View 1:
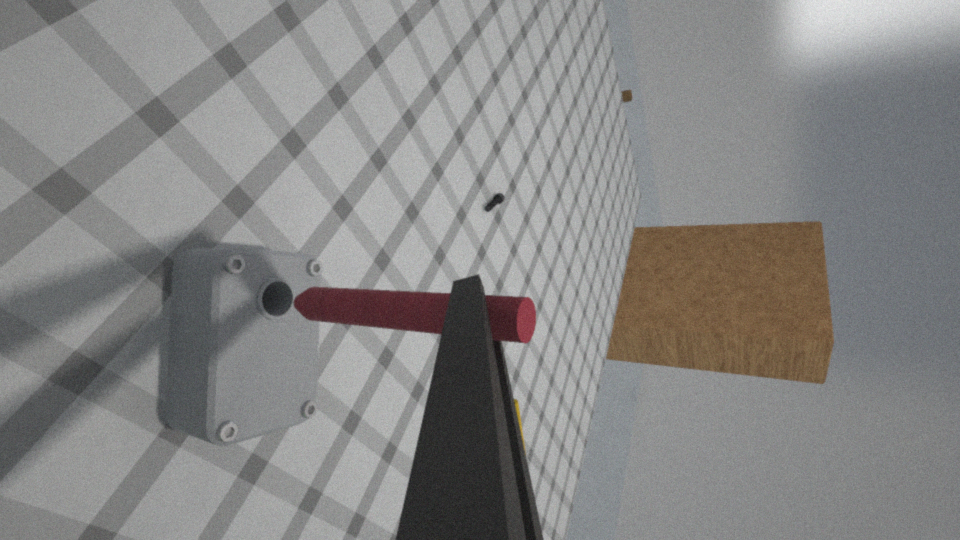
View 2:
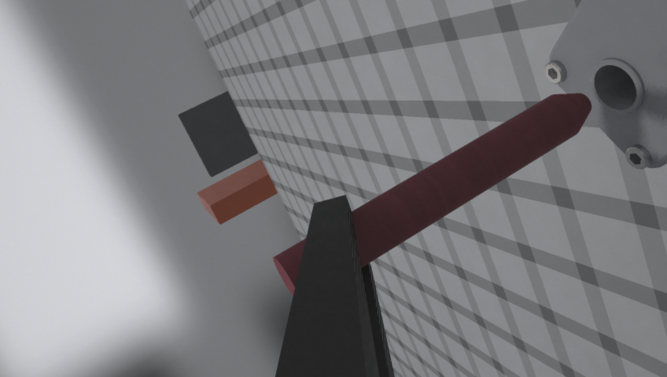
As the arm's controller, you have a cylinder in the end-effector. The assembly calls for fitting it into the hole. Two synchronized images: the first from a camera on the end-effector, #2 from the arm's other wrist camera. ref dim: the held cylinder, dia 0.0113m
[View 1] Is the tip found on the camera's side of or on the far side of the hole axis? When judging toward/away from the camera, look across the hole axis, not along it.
Far side
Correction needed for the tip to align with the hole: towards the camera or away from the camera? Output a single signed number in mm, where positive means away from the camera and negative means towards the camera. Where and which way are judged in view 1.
-1
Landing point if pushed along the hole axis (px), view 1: (279,301)
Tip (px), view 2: (582,103)
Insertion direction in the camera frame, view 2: [0.84, -0.47, 0.28]
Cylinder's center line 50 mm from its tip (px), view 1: (417,311)
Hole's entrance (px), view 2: (614,87)
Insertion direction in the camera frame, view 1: [-0.85, -0.01, 0.52]
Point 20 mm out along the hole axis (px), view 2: (556,123)
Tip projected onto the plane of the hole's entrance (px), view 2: (614,84)
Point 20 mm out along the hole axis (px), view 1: (316,301)
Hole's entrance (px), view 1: (277,298)
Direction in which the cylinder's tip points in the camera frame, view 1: [-0.85, -0.01, 0.52]
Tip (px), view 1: (300,302)
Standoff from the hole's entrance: 11 mm
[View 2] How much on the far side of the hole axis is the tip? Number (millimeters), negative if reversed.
-1
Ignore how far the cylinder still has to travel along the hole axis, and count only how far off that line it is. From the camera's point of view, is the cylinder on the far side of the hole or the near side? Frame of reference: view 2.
The near side
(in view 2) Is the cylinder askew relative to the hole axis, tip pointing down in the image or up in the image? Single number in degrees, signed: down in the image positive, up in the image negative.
0
